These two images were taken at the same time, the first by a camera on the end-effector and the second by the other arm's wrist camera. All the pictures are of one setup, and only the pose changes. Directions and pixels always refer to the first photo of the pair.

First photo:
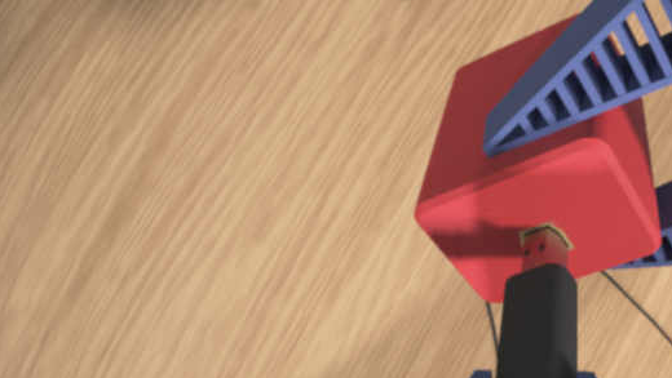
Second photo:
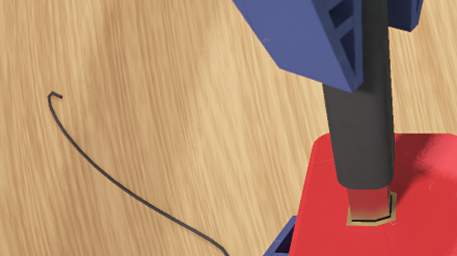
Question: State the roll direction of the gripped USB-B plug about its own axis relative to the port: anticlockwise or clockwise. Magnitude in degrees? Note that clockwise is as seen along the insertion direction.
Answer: 0°
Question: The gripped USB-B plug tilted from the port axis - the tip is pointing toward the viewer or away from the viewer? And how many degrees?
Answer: 0°

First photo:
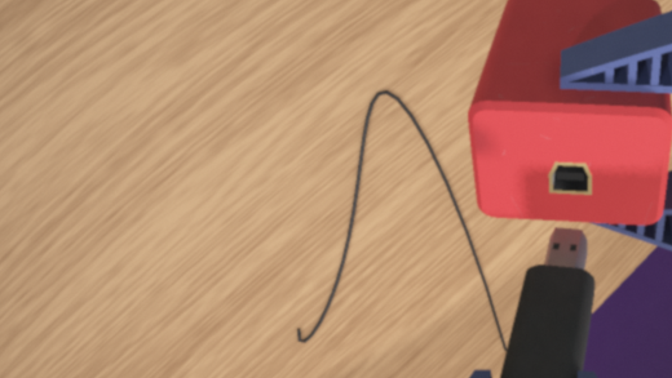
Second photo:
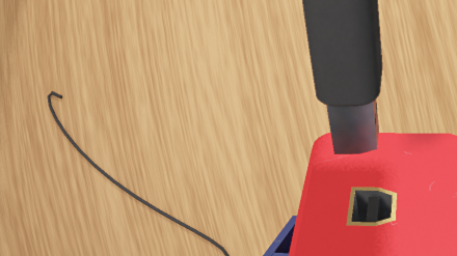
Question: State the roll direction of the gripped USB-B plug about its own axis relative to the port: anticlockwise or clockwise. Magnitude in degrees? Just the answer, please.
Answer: 1° anticlockwise
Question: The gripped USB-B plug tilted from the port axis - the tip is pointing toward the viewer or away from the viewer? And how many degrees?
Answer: 2° toward

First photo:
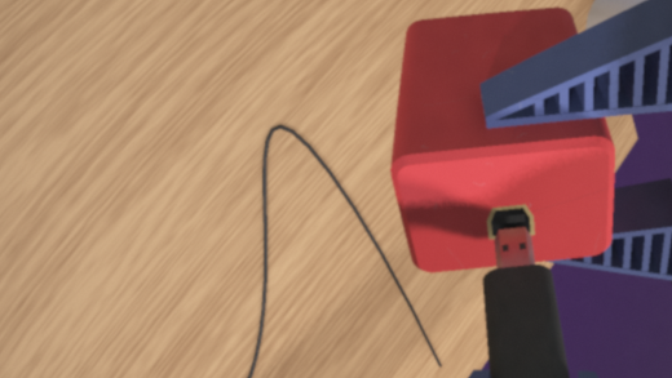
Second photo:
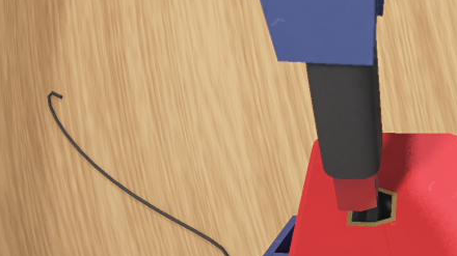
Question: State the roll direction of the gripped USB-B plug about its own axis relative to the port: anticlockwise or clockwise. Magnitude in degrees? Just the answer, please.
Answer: 0°
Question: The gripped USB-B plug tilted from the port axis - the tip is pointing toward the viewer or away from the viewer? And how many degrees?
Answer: 0°

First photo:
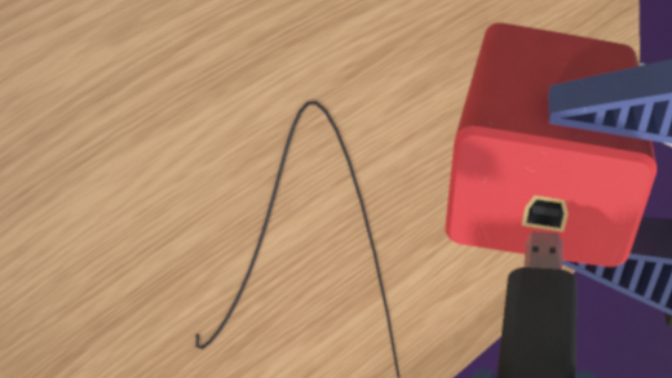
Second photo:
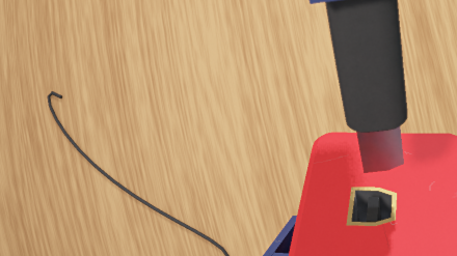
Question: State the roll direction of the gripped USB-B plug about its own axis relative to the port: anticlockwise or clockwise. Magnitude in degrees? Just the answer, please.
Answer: 7° anticlockwise
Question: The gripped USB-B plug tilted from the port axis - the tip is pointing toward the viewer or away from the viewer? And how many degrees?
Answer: 3° toward

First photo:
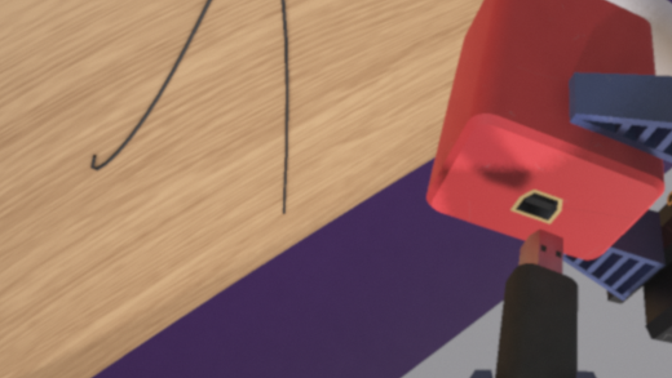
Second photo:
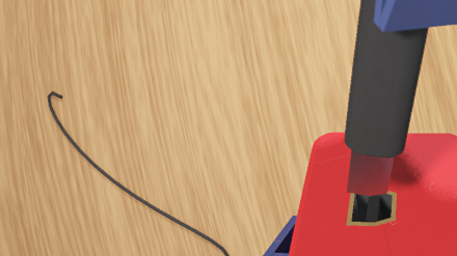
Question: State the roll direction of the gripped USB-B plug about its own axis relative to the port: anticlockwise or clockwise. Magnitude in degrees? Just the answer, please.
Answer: 0°
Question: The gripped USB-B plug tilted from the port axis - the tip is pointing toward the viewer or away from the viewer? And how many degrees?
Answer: 11° away
